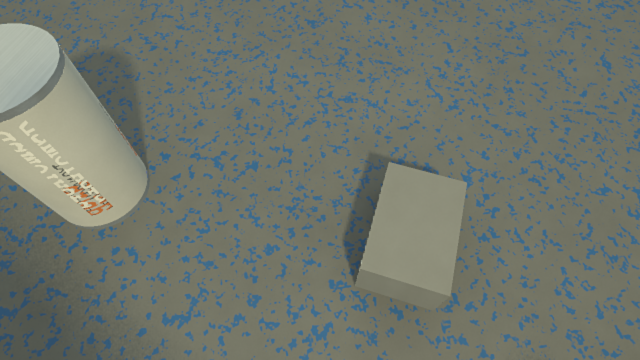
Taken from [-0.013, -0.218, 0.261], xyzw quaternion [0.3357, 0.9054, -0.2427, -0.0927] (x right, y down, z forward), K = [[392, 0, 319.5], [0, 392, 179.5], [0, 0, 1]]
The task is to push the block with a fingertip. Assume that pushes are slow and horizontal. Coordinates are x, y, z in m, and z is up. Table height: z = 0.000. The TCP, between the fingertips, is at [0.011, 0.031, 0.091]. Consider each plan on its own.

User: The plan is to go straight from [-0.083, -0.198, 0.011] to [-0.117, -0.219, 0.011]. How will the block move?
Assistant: It slides, and turns counterclockwise by about 15° (seen from above).

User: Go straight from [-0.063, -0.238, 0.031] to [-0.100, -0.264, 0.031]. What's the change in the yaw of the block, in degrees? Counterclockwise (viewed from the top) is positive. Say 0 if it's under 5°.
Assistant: -21

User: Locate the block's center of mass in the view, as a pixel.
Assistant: [410, 234]

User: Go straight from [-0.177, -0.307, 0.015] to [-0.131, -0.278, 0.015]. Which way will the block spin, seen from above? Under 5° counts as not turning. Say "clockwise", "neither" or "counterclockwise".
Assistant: counterclockwise

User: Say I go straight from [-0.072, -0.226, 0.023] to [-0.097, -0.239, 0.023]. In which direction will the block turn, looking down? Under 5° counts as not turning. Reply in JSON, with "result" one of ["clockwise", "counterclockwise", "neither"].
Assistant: {"result": "neither"}

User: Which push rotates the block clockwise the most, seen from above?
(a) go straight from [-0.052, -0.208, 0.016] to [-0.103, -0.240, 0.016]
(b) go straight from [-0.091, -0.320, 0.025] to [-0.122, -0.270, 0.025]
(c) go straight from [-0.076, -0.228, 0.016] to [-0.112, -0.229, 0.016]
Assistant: (b)

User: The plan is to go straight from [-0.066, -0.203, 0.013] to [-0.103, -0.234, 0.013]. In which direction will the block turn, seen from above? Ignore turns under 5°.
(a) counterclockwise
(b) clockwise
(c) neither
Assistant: c

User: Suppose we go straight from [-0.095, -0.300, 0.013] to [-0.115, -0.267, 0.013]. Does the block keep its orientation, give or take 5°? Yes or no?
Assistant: Yes
